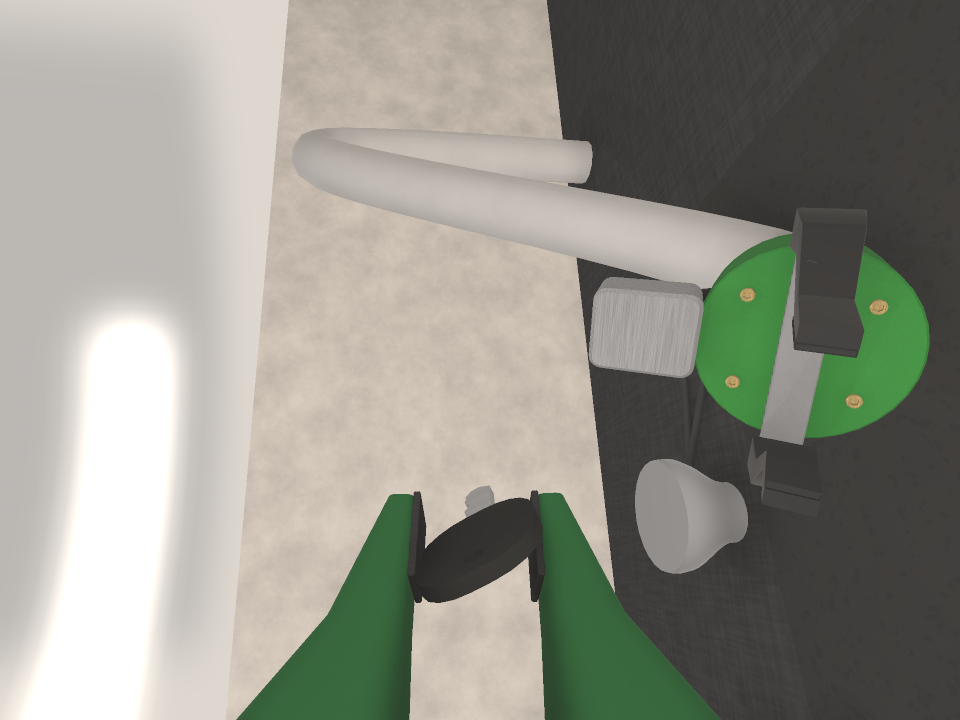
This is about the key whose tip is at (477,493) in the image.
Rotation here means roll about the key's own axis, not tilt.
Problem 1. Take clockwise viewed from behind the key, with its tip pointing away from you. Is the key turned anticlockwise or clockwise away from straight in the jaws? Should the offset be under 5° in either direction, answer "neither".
anticlockwise

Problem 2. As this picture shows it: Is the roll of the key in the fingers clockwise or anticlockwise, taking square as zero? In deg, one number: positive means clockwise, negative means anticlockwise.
-28

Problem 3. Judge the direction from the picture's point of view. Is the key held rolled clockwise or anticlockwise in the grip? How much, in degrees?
28° anticlockwise

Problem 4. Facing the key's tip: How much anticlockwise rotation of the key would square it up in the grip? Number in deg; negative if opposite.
28
